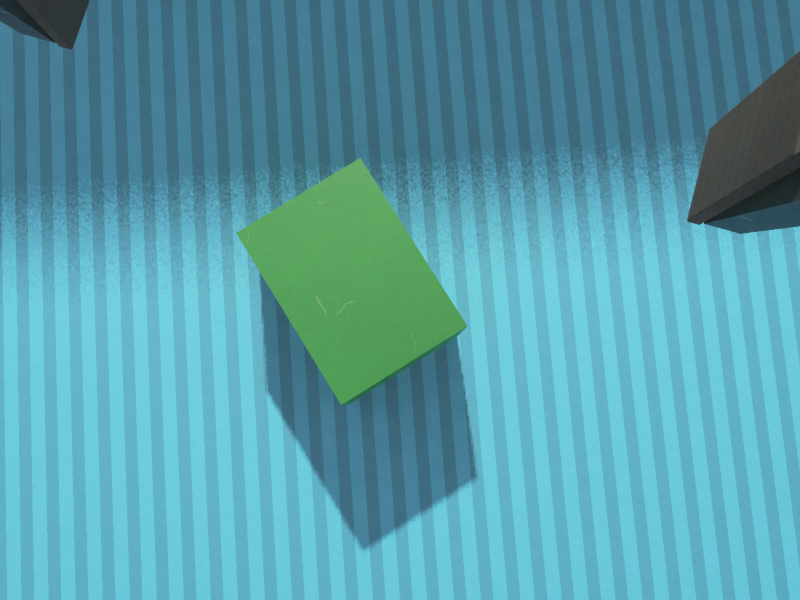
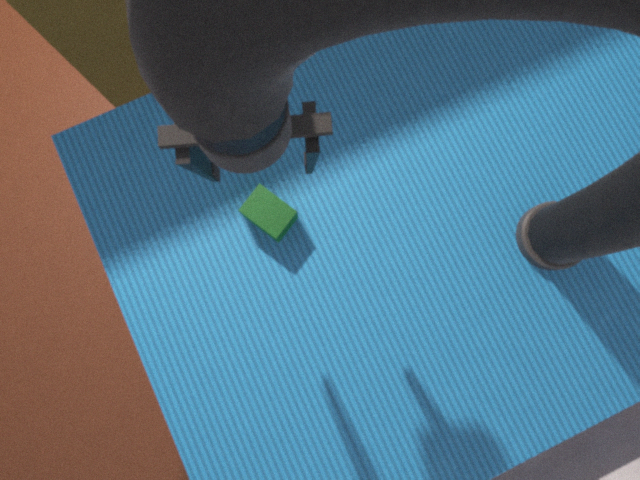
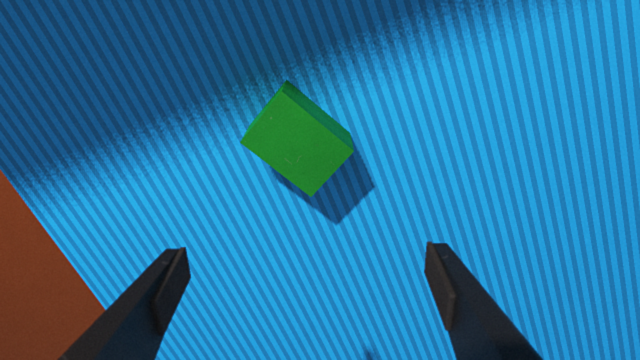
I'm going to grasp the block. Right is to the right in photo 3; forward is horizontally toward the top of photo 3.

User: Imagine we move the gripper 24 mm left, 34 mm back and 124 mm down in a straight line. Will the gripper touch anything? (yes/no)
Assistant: no
